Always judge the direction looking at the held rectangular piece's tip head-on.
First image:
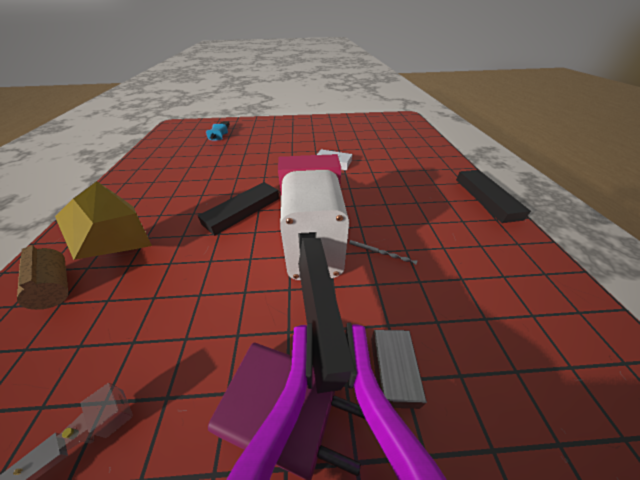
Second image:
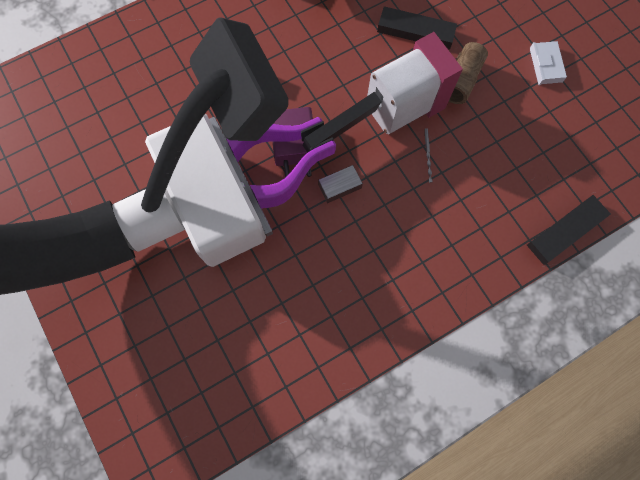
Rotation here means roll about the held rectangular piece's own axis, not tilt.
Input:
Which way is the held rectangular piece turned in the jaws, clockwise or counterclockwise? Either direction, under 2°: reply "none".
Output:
Counterclockwise
